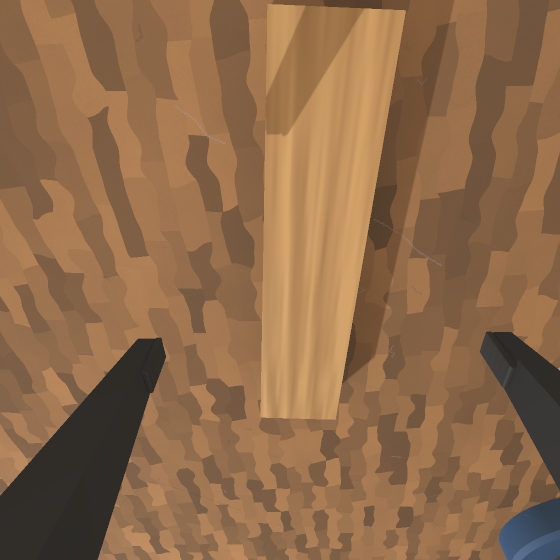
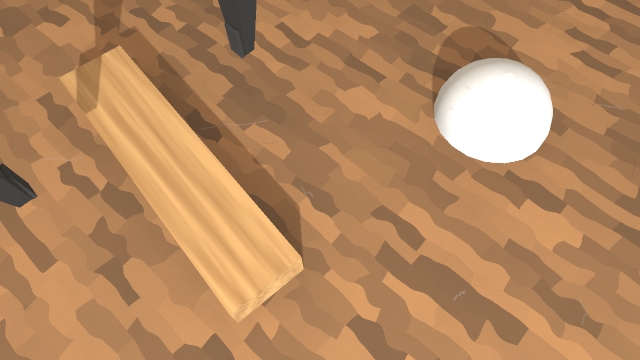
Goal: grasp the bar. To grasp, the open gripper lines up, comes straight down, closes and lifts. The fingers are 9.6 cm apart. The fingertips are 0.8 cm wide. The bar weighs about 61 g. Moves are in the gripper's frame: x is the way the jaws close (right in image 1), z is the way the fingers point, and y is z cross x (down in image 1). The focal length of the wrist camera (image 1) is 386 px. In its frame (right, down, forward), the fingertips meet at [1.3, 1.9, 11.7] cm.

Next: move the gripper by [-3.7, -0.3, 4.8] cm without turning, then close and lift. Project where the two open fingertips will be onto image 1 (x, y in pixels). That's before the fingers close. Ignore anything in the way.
[104, 264] and [340, 259]

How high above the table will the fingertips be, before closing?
0.4 cm

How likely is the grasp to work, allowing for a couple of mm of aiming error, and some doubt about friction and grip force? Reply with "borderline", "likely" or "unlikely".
unlikely

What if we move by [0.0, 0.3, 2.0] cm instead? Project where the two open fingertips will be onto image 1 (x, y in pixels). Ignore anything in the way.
[180, 314] and [454, 309]

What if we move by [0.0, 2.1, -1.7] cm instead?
[162, 437] and [489, 433]

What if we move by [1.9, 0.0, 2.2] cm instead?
[233, 304] and [510, 299]

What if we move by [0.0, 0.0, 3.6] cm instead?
[188, 283] and [440, 278]

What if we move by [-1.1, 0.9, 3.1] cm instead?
[160, 311] and [411, 306]

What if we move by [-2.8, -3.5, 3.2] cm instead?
[83, 201] and [377, 194]
